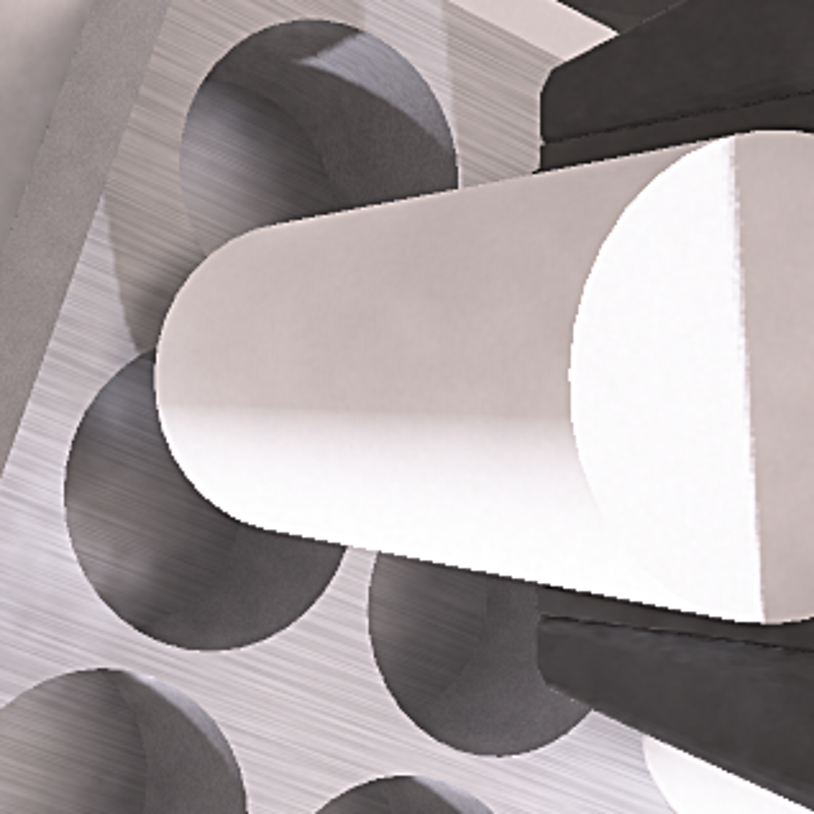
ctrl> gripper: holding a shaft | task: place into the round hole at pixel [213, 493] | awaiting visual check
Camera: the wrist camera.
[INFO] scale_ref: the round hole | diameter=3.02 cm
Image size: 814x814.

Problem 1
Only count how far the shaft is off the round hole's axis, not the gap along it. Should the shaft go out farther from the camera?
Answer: No
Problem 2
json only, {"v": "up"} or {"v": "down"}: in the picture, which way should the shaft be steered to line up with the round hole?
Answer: {"v": "down"}
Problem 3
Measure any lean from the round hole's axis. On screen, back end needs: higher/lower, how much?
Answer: Higher, 3°
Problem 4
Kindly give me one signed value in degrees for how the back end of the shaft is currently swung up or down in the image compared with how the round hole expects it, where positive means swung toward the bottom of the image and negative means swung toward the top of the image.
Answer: +3°
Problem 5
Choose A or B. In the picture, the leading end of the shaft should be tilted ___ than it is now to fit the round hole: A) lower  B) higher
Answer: A
